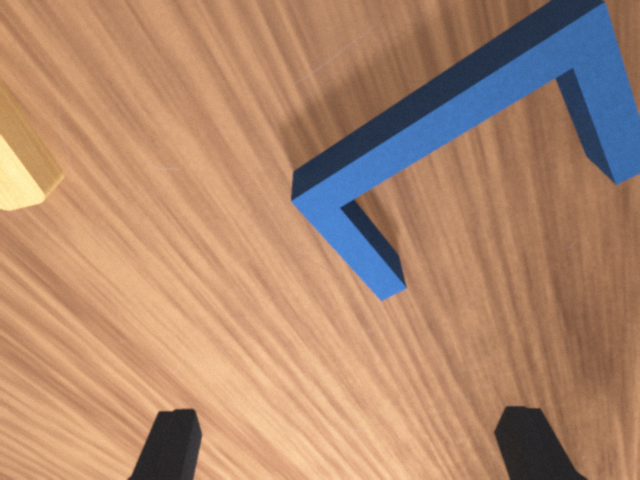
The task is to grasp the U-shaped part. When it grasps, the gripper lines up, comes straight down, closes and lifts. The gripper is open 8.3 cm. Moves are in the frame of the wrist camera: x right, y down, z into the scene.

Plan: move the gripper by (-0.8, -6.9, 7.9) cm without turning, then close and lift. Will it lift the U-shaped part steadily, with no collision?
Yes.

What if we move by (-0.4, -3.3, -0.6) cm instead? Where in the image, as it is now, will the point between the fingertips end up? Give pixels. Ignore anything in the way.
(336, 304)

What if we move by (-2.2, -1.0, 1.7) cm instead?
(275, 367)

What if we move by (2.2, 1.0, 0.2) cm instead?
(425, 453)

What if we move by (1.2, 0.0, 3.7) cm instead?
(376, 379)

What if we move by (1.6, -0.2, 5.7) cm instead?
(380, 359)

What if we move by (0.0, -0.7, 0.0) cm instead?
(349, 395)
